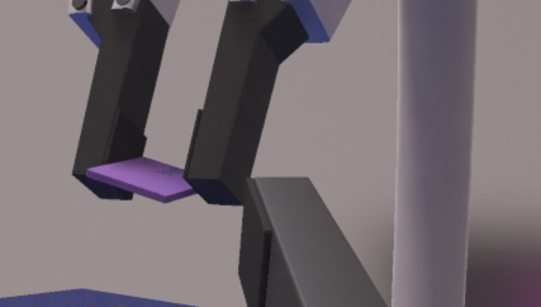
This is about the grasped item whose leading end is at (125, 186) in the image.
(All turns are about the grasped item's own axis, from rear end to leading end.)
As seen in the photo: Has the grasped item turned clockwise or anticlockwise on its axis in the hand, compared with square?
Clockwise
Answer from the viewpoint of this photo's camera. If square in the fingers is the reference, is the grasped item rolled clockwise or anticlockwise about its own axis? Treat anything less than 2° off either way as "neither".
Clockwise
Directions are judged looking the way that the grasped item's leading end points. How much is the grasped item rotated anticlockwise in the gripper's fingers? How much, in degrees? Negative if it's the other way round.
15
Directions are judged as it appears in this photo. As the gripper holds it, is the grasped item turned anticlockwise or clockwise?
Clockwise
